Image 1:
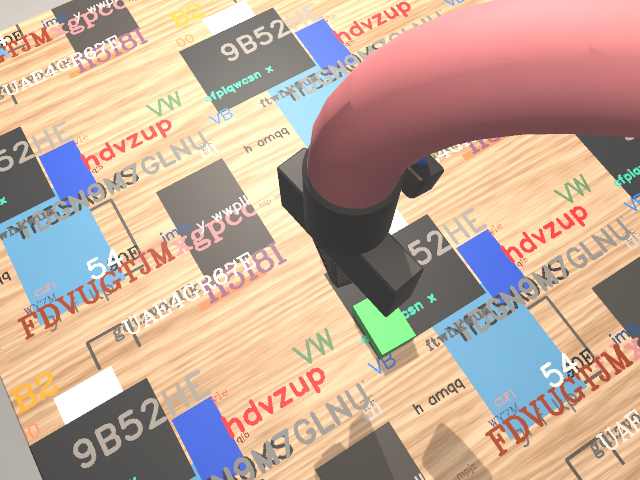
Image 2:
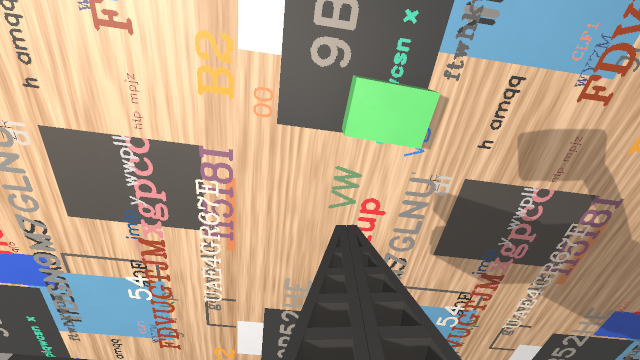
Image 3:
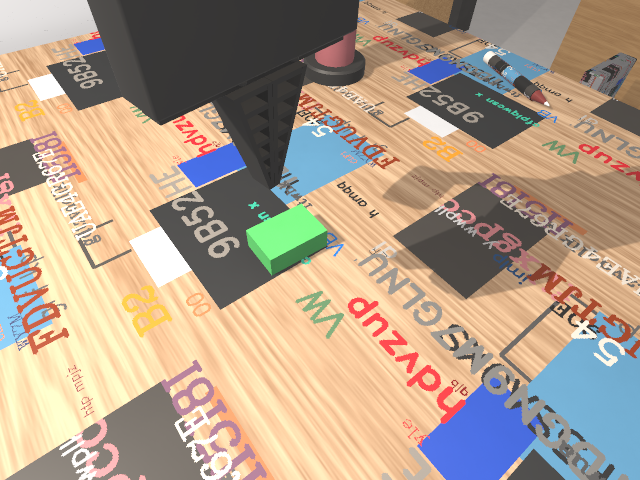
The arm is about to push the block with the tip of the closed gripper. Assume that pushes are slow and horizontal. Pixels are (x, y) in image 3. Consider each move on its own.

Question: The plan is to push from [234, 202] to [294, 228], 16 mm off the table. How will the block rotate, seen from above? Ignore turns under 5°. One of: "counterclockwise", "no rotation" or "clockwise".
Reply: clockwise

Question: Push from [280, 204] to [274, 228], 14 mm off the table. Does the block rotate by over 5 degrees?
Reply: Yes

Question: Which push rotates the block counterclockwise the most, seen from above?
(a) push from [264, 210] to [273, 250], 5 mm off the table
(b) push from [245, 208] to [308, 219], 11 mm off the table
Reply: (a)

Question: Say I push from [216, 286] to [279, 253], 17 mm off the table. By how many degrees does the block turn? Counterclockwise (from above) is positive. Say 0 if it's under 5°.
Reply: 15

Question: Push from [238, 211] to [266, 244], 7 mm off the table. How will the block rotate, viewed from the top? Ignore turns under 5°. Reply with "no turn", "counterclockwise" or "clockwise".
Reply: counterclockwise

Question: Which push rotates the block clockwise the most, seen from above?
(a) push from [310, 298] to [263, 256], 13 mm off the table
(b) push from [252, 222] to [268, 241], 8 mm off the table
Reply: (a)

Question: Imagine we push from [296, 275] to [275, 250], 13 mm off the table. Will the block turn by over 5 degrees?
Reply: Yes.

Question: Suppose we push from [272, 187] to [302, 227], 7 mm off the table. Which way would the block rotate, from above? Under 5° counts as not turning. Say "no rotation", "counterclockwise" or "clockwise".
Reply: clockwise
